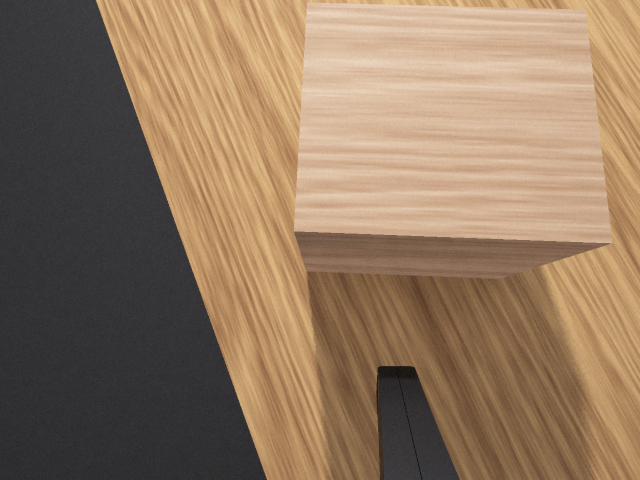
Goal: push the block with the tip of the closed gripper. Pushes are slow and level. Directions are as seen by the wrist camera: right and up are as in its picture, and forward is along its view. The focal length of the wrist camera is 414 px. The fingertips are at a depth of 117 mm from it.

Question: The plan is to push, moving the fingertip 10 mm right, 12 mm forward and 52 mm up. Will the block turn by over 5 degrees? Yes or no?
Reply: No

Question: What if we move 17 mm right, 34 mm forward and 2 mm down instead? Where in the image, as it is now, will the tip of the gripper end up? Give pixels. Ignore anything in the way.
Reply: (422, 350)

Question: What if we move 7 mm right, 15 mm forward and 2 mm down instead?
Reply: (408, 367)

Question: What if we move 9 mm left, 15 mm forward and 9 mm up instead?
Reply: (357, 332)
